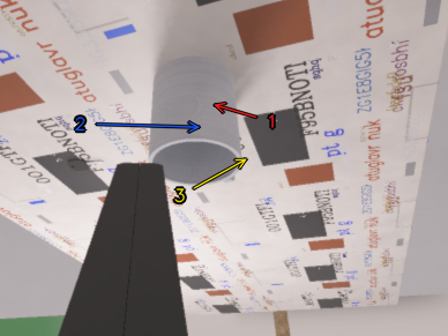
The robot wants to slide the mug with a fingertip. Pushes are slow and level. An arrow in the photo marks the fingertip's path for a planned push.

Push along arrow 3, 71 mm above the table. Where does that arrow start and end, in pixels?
From [193, 188] to [245, 159]

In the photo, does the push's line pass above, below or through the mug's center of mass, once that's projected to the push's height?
Below it

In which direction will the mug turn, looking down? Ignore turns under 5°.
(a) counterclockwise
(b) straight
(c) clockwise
a
